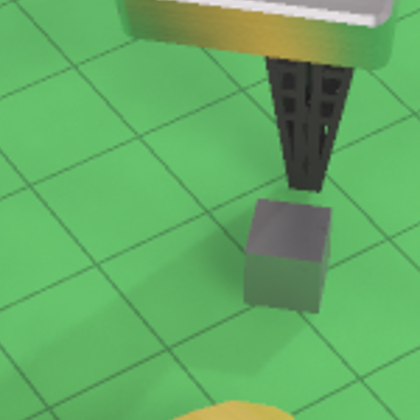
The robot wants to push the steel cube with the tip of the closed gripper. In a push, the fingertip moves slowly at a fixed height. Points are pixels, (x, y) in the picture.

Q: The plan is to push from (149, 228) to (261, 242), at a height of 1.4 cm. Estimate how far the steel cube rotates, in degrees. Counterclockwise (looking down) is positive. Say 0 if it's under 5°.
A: 0
